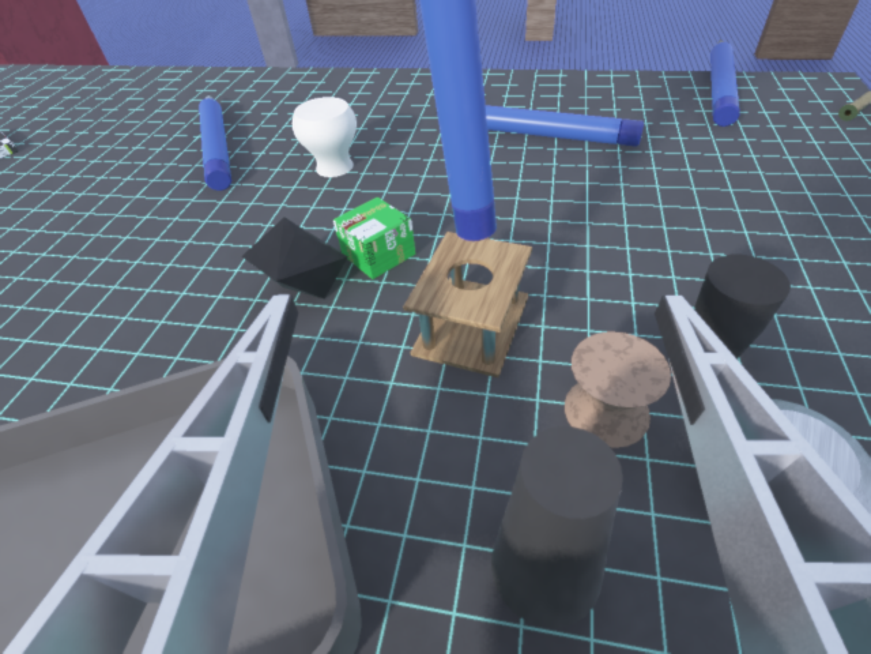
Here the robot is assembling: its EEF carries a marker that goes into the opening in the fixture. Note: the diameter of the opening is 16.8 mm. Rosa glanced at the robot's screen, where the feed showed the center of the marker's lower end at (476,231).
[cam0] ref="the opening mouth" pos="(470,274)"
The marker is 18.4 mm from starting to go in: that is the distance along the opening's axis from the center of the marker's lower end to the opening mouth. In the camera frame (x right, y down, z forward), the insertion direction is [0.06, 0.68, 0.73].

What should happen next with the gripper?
Tilt the marker's rear end 5° right and 4° towards the camera, pivoting on its lower end. Shift the marker 2.5 mm left. Then guide it straight in.
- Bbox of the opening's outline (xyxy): [447, 259, 493, 290]
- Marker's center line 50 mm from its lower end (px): (456,73)
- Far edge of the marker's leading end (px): (476,222)
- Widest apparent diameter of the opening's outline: 47 px
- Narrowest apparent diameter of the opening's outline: 31 px
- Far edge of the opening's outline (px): (470,259)
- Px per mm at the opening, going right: 2.8
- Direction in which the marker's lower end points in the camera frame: [0.15, 0.72, 0.67]
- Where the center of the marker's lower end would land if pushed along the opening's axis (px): (477,273)
